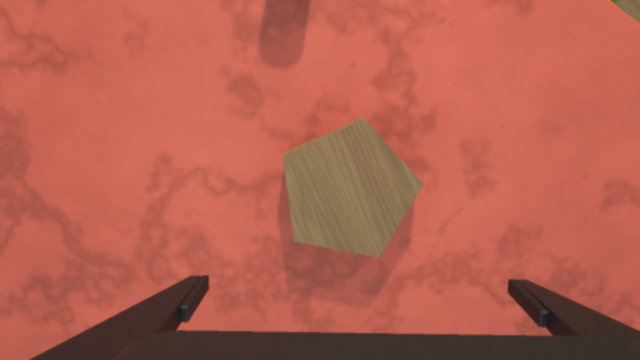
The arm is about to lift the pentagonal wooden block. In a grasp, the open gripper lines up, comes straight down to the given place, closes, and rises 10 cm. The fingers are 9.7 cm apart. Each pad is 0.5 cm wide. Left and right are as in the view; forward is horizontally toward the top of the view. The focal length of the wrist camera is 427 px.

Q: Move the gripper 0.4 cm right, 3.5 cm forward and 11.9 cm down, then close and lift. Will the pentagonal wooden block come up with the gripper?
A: No

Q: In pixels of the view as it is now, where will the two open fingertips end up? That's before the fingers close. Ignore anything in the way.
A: (269, 139) and (435, 141)

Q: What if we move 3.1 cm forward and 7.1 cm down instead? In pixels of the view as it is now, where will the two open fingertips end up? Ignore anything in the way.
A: (246, 157) and (451, 158)

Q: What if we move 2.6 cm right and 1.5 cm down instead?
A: (293, 264) and (564, 268)

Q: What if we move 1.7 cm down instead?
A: (222, 262) and (487, 265)

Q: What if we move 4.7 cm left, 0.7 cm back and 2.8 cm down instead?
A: (112, 267) and (356, 270)

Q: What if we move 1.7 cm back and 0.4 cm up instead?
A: (208, 333) and (507, 337)

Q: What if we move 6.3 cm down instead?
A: (245, 225) and (451, 227)
